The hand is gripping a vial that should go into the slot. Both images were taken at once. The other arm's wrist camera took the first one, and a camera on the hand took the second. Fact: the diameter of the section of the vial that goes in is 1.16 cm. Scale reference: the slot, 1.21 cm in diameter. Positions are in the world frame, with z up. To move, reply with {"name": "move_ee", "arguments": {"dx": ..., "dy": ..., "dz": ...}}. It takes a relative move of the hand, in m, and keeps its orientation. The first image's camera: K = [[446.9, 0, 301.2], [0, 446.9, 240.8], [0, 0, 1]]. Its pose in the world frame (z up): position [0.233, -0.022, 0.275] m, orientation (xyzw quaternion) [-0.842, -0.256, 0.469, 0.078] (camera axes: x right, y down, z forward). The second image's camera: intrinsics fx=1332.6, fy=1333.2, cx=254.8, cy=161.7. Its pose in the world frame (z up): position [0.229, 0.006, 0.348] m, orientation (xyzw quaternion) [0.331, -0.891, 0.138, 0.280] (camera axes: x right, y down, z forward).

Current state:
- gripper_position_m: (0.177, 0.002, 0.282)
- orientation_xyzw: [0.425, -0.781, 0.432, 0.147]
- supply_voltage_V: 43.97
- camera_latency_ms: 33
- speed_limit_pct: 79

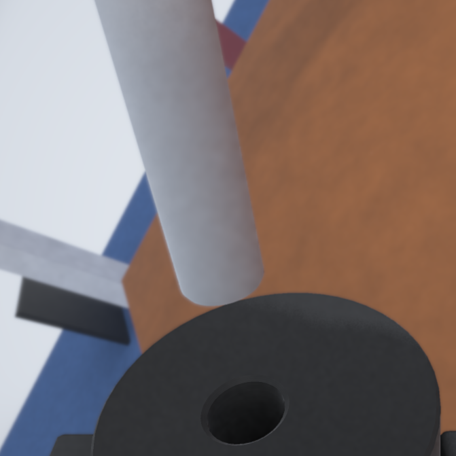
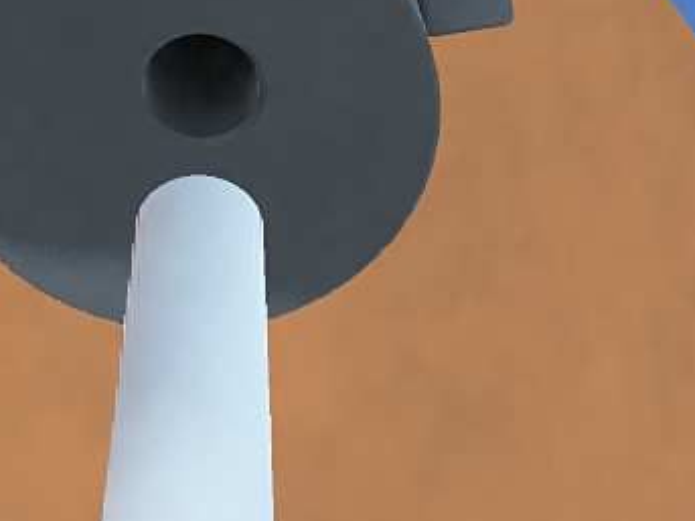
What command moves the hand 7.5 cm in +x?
{"name": "move_ee", "arguments": {"dx": 0.075, "dy": 0.000, "dz": 0.000}}
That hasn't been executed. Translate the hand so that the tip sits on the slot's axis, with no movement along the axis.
{"name": "move_ee", "arguments": {"dx": 0.003, "dy": -0.001, "dz": 0.001}}
